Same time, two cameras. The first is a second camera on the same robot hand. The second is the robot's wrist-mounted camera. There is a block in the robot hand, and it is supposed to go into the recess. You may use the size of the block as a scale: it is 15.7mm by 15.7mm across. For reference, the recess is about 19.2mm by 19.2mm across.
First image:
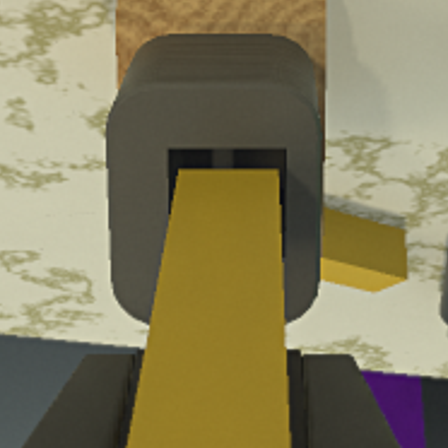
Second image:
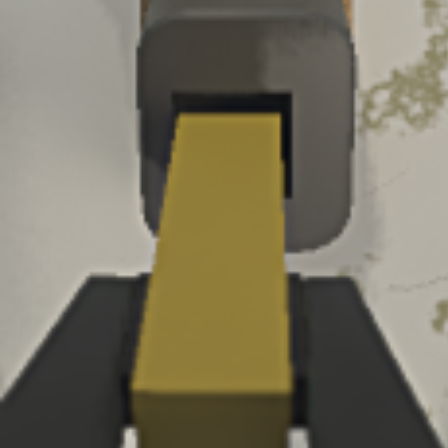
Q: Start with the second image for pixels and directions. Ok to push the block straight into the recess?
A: Yes. It's lined up and straight, so guide it straight in.
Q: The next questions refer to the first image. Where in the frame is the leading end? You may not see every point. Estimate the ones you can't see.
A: (228, 216)
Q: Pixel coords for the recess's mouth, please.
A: (227, 203)
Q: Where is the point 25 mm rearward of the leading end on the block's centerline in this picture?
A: (224, 293)
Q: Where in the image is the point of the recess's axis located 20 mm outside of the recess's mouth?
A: (222, 259)
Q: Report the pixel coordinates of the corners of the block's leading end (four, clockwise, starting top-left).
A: (178, 170), (278, 170), (278, 261), (180, 261)
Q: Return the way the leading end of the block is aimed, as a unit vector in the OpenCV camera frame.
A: [0.00, -0.26, 0.96]
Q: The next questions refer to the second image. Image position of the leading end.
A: (229, 160)
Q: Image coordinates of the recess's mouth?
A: (232, 146)
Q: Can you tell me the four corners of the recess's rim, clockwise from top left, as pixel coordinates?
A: (171, 91), (292, 91), (291, 199), (175, 199)
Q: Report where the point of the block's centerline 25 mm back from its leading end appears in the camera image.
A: (224, 238)
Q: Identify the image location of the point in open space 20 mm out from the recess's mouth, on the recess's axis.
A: (230, 204)
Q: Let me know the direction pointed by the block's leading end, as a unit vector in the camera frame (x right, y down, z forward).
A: [0.00, -0.26, 0.96]
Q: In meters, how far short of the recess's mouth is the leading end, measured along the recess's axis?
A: 0.005 m
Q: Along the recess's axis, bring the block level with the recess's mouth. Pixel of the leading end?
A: (230, 147)
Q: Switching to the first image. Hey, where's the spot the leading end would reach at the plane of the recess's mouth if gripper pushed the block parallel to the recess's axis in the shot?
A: (230, 203)
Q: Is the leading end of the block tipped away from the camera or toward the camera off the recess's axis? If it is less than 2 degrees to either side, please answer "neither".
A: neither
